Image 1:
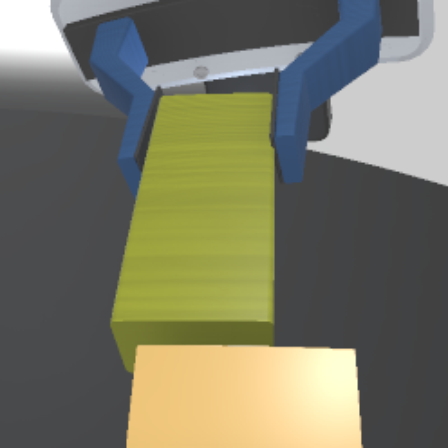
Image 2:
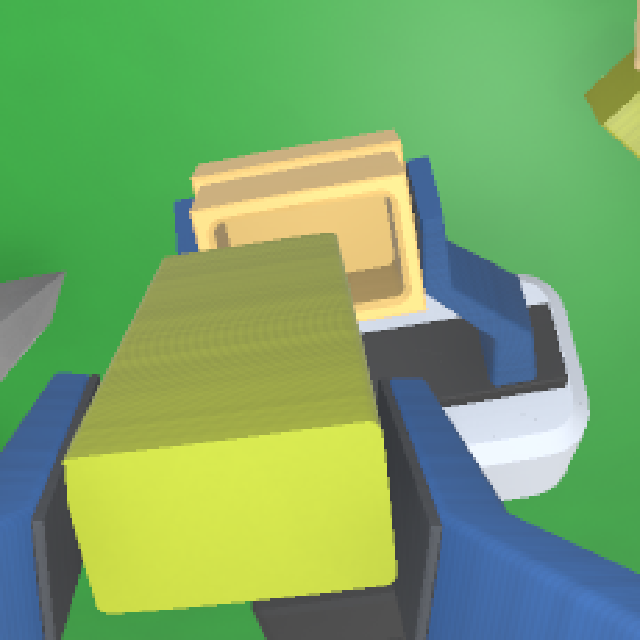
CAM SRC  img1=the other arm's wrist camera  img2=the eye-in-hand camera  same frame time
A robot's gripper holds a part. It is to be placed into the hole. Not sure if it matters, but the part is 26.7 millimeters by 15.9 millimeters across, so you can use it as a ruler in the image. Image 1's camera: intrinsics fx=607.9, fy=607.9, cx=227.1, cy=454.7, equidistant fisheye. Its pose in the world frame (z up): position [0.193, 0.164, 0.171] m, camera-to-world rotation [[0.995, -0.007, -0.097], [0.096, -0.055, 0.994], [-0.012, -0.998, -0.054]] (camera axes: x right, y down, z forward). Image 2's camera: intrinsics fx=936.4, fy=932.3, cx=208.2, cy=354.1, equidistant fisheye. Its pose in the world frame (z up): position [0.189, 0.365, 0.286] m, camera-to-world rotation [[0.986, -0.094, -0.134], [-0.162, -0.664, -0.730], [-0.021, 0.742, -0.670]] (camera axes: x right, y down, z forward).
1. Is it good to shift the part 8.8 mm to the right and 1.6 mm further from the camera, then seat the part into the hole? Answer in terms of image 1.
Not yet. Swing the part's tail end 3° nearer to the camera, pivoting on its tip. Turn it 2° anticlockwise, as seen from its tail end. Then make that move, and push it straight in.
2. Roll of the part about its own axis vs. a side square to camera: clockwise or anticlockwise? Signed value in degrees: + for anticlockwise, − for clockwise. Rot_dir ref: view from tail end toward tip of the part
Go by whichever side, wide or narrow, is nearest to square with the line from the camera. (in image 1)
-9
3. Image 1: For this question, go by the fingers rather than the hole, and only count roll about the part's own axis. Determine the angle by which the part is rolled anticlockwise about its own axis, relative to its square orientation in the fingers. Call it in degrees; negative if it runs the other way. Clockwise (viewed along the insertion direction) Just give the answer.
10
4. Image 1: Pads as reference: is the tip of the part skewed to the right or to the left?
Right
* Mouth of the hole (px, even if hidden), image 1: [245, 380]
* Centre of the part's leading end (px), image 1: [194, 348]
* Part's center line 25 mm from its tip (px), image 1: [205, 244]
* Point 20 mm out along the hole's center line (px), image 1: [247, 286]
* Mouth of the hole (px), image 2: [310, 262]
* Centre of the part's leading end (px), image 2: [256, 294]
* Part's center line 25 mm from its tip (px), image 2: [250, 349]
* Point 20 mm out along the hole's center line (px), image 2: [312, 306]
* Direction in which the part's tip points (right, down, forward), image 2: [0.08, -0.34, 0.94]
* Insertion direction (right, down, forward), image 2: [0.09, -0.39, 0.92]
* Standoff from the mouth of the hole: 4.9 mm
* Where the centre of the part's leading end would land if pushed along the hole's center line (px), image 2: [257, 283]
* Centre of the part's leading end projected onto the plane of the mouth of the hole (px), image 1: [193, 373]
